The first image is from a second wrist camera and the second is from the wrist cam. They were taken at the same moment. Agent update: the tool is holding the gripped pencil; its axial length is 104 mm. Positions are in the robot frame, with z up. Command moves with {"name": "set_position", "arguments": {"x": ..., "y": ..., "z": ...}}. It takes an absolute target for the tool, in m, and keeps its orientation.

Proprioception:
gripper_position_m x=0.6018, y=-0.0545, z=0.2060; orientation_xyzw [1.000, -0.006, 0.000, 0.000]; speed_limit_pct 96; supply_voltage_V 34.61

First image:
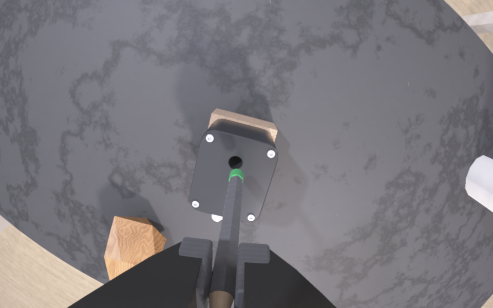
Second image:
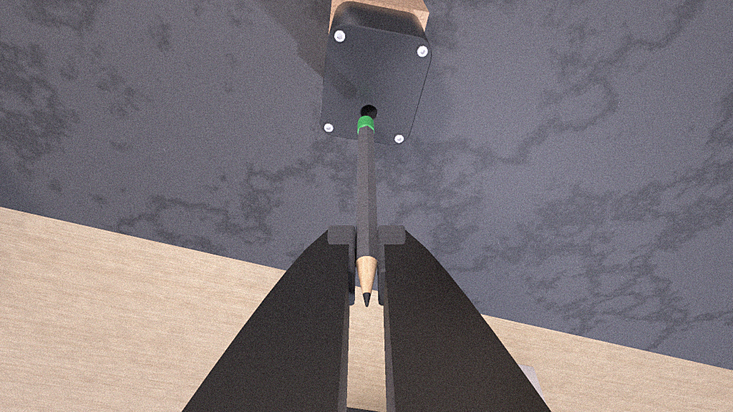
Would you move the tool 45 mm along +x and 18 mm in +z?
{"name": "set_position", "arguments": {"x": 0.6468, "y": -0.0545, "z": 0.2240}}
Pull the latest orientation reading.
[1.000, -0.006, 0.000, 0.000]
